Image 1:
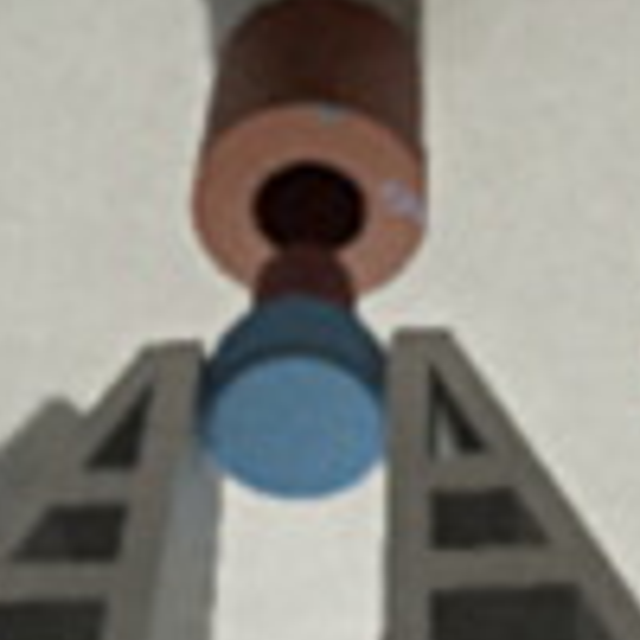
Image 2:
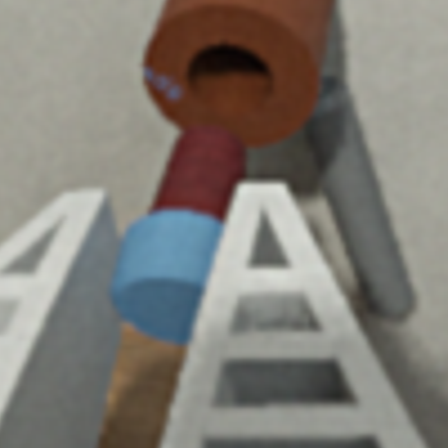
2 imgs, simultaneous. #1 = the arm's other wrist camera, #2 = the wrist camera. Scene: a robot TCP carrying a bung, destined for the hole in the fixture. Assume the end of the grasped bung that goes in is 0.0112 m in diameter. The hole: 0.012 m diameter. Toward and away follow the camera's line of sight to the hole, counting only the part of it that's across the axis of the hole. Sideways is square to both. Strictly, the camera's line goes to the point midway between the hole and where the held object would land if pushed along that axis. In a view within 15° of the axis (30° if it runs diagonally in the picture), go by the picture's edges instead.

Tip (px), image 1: [304, 289]
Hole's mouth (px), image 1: [309, 210]
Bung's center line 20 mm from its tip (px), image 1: [298, 405]
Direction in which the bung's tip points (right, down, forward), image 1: [0.02, -0.53, 0.85]
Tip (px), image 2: [210, 151]
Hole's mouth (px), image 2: [229, 79]
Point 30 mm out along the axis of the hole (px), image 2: [187, 241]
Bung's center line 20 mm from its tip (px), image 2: [181, 283]
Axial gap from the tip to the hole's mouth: 14.1 mm
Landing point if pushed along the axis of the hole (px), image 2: [229, 82]
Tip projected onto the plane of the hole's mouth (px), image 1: [310, 207]
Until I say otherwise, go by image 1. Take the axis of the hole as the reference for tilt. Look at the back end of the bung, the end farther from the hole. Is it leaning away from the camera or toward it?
Toward it
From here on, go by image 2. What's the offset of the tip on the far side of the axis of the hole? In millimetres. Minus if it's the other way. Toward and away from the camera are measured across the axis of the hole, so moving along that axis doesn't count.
+0.4
